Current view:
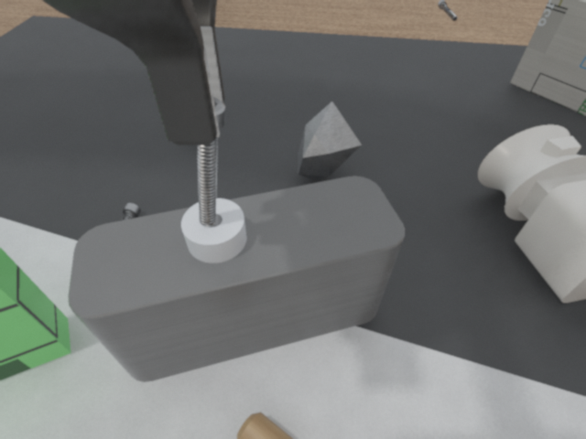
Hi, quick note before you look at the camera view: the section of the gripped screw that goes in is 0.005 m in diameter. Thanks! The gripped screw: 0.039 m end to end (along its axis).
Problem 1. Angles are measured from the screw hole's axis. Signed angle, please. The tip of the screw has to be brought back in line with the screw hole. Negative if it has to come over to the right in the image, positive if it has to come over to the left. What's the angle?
-9°

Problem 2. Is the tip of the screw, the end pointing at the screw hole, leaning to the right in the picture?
No

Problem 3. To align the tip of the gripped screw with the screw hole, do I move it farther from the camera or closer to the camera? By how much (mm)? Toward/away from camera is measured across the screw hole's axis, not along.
farther, 0.2 mm

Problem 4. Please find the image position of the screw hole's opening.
(212, 220)

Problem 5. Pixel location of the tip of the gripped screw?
(207, 220)

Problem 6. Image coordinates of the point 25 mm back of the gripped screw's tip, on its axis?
(207, 155)

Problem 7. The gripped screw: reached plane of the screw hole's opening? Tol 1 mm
yes

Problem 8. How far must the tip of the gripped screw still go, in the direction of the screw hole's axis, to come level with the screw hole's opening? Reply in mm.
0.5 mm

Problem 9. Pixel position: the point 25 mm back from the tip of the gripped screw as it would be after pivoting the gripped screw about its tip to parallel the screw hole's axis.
(191, 154)

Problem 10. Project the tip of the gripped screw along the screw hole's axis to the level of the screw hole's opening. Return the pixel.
(207, 222)
